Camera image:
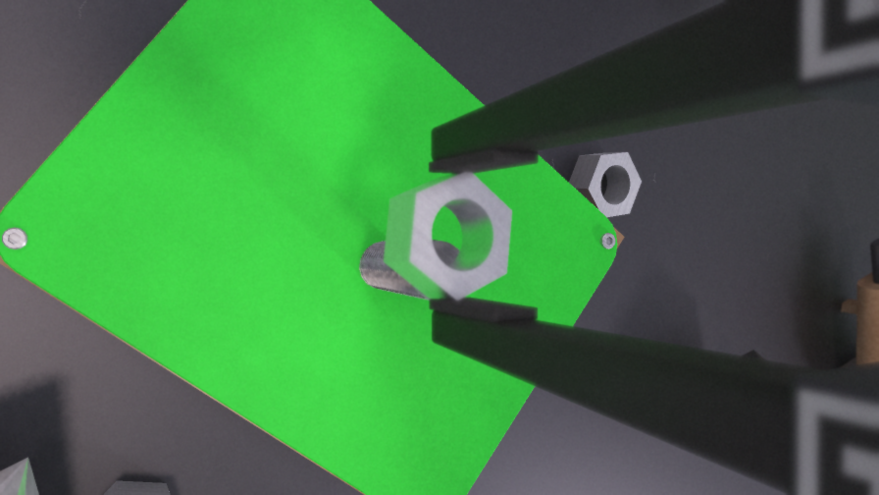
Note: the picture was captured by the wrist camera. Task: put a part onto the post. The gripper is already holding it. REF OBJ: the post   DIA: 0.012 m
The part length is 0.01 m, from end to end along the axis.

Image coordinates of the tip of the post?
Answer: (438, 270)
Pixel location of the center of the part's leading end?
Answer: (433, 237)
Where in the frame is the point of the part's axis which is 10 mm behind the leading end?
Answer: (462, 234)
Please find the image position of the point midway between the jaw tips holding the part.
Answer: (448, 235)
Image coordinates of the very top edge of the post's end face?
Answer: (439, 240)
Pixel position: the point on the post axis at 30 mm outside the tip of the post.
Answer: (511, 277)
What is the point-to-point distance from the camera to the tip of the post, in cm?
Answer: 12.6 cm
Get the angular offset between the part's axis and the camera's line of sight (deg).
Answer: 29
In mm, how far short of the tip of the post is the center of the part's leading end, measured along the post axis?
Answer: 5 mm
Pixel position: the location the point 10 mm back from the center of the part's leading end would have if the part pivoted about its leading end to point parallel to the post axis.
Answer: (454, 236)
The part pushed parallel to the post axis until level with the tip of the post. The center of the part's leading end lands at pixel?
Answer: (424, 237)
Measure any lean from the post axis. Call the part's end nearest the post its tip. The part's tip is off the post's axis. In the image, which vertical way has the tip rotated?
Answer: Down
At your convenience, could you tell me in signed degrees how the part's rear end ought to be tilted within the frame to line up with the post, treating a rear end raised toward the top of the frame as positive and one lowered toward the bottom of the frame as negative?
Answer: -2°
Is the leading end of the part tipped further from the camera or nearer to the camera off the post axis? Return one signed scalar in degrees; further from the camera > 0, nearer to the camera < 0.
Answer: -9
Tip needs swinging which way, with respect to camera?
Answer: Away from the camera.
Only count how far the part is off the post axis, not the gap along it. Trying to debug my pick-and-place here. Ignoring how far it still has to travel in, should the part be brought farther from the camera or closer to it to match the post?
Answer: Farther
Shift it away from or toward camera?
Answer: Away
